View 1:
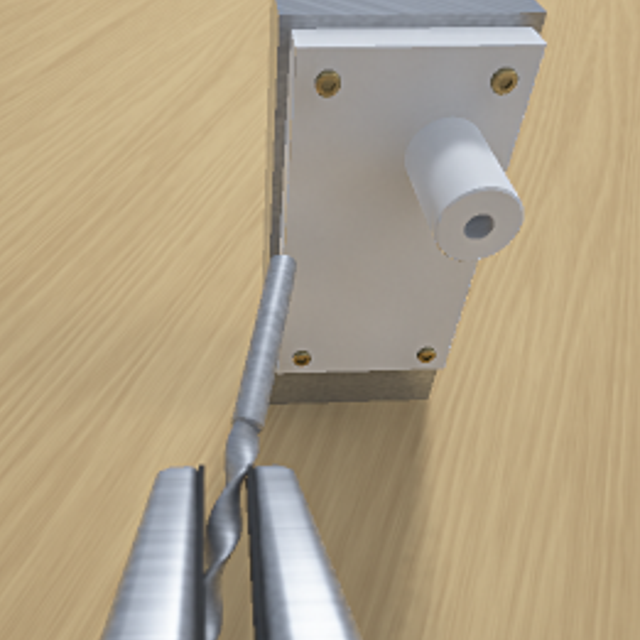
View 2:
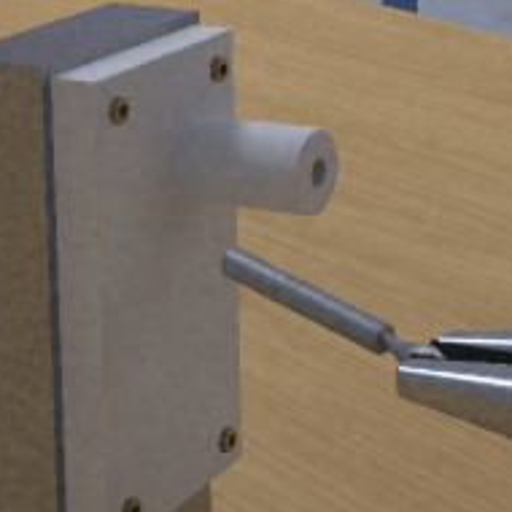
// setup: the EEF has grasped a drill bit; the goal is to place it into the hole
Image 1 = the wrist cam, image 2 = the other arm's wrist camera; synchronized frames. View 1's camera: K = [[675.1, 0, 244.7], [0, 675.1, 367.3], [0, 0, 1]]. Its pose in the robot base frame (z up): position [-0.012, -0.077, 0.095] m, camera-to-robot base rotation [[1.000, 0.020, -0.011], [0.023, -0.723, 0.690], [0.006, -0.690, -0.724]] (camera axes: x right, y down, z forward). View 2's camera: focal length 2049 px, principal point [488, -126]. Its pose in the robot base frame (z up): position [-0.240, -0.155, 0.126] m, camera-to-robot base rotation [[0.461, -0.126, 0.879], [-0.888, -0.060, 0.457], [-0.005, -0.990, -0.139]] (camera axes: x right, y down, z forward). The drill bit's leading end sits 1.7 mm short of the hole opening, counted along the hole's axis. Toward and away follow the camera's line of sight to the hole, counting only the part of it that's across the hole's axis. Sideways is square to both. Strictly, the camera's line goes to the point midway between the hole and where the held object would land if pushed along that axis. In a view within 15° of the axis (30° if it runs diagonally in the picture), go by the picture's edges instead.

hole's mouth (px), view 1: [479, 227]
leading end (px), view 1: [283, 262]
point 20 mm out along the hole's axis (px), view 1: [521, 314]
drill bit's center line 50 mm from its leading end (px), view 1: [212, 582]
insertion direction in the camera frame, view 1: [-0.04, -0.72, 0.69]
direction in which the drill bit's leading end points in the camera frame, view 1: [0.20, -0.82, 0.54]
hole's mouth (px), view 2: [318, 172]
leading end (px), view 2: [229, 260]
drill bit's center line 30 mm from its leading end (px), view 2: [388, 342]
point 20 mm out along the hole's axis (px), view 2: [435, 187]
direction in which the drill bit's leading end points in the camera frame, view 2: [-0.78, -0.26, 0.57]
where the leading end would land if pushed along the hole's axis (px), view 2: [218, 258]
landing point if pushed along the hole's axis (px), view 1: [282, 255]
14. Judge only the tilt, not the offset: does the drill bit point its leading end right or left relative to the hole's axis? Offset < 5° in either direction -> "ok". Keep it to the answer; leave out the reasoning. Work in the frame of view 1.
right
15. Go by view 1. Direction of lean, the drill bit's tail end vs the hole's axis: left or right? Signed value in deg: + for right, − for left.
-17
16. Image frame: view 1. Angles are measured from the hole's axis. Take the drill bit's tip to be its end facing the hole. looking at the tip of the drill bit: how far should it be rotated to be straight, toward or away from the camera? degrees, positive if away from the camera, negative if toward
+5°
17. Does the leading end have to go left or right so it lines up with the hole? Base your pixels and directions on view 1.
right
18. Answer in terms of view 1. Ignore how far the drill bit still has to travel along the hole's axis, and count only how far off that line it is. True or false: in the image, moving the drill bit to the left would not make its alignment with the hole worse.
False
